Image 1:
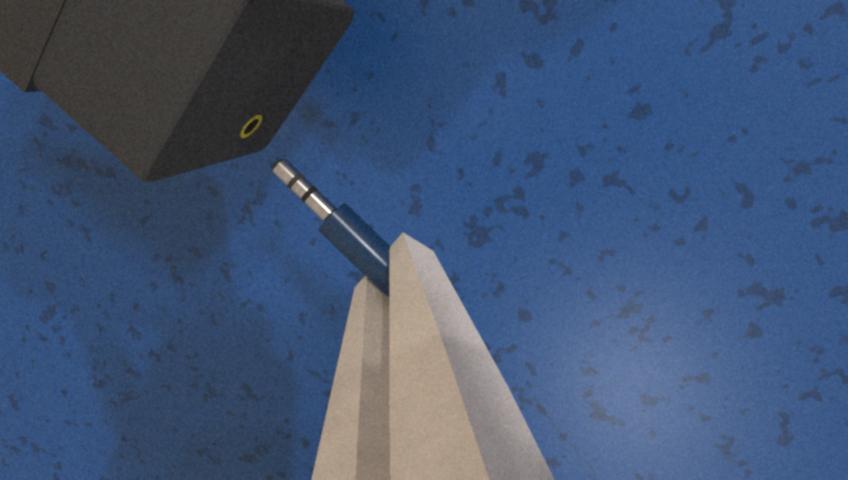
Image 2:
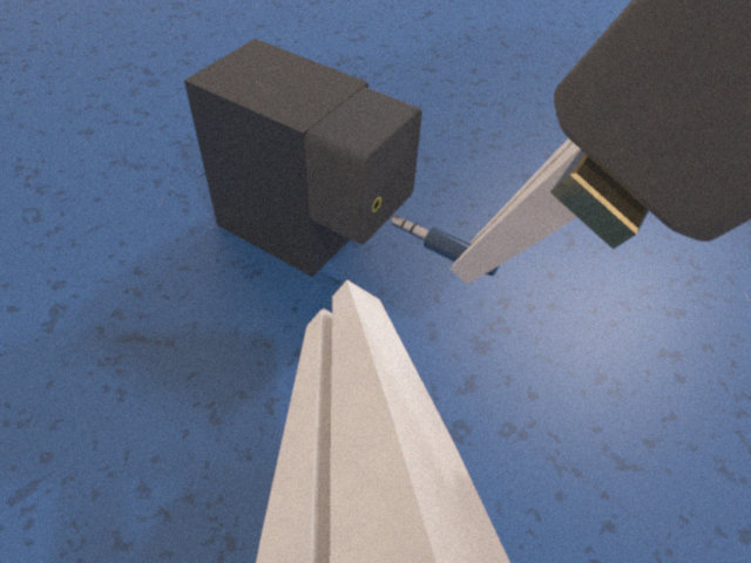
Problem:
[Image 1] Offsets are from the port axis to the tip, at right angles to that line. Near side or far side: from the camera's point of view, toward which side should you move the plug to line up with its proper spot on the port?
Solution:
Near side
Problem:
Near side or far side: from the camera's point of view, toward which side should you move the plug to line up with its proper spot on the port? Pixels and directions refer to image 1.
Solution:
Near side
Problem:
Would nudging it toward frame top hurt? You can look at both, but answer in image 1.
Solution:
No
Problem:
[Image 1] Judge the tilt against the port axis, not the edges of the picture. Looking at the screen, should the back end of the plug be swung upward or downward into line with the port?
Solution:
upward
